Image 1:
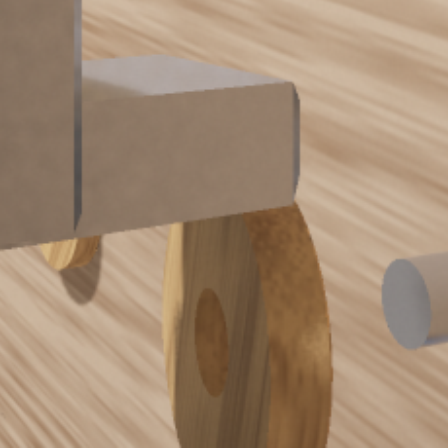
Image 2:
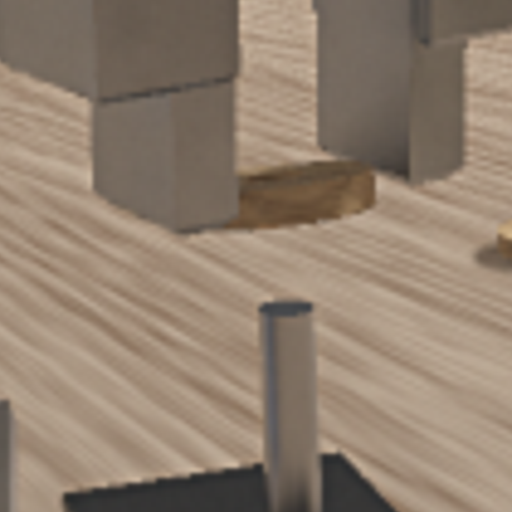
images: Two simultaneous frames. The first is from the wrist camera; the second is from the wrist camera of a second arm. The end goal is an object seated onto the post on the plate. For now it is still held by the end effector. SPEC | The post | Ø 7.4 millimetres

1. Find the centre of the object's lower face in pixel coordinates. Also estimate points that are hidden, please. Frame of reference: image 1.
(269, 335)
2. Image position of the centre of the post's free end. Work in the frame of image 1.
(405, 303)
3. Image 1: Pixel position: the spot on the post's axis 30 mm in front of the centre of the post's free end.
(59, 367)
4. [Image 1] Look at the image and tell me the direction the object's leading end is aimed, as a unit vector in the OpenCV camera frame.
[0.90, 0.02, 0.43]
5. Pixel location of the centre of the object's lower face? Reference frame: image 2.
(275, 214)
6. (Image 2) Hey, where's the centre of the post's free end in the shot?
(286, 308)
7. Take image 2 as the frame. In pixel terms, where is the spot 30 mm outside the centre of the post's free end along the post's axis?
(277, 78)
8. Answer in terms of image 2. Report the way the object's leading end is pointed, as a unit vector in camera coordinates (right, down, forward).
[0.11, 0.99, 0.13]
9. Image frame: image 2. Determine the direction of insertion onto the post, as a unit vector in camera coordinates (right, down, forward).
[0.06, 0.97, 0.25]
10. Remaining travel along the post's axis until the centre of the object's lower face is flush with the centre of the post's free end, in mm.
13 mm
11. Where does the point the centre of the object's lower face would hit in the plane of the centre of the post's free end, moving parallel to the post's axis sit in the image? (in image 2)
(279, 308)
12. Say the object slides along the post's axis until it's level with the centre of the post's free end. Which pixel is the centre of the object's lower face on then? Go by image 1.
(402, 310)
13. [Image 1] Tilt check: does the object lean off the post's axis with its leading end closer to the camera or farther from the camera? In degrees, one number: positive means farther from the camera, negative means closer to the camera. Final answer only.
-7
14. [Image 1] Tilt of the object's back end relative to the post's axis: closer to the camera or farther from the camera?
farther
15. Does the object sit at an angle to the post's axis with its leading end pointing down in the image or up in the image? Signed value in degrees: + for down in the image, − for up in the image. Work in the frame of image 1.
+3
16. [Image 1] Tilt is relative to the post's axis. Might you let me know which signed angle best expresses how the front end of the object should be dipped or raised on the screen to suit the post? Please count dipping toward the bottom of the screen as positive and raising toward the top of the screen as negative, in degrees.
-3°
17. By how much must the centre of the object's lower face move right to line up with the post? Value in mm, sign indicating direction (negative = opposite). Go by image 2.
+1
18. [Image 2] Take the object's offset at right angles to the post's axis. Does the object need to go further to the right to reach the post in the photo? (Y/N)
Y
